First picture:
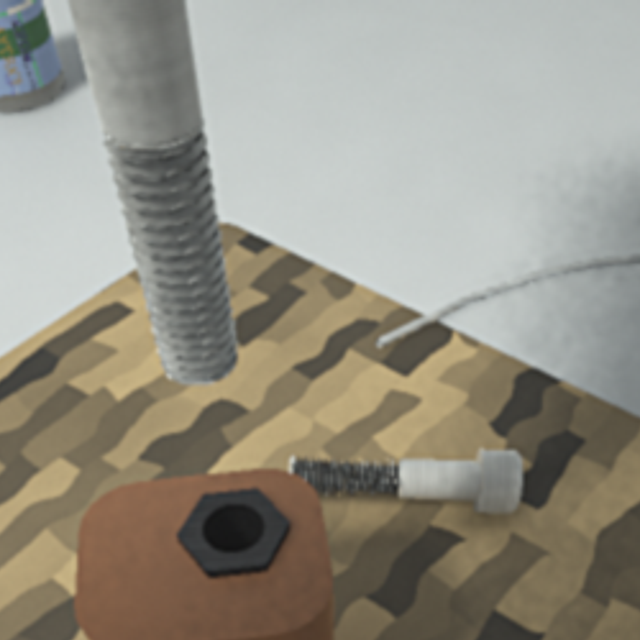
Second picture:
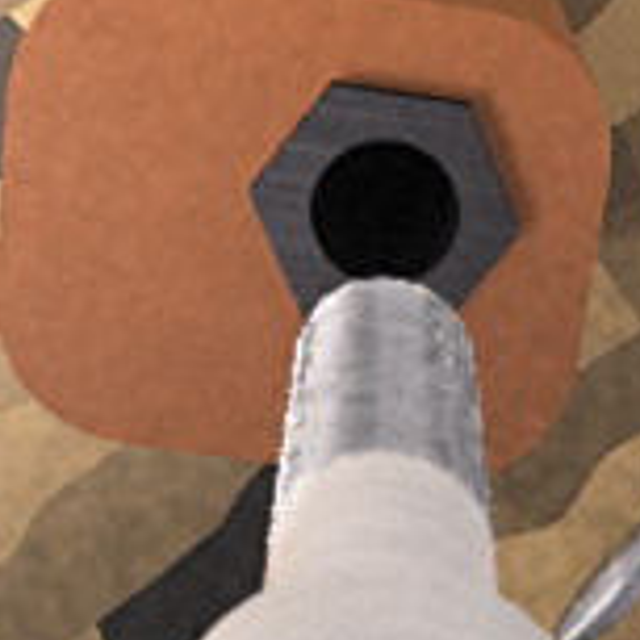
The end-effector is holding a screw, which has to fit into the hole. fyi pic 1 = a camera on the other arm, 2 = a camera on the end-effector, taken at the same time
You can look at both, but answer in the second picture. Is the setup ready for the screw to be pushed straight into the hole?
Yes. It's lined up and straight, so slide it straight in.
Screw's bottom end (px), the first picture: [200, 361]
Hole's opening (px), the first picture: [233, 527]
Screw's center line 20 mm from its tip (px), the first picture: [175, 235]
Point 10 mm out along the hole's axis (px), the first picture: [226, 494]
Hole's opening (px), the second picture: [385, 213]
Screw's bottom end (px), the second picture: [385, 361]
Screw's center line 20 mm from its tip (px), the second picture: [383, 466]
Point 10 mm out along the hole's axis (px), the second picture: [384, 244]
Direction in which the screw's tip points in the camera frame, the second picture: [-0.08, -0.37, 0.92]
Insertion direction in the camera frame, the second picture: [-0.08, -0.37, 0.92]
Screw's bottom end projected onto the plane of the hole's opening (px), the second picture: [388, 213]
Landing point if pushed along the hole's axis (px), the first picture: [234, 527]
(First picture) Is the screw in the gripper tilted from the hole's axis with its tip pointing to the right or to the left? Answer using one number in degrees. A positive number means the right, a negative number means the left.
0
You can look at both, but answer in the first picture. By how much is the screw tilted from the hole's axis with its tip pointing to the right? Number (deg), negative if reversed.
0
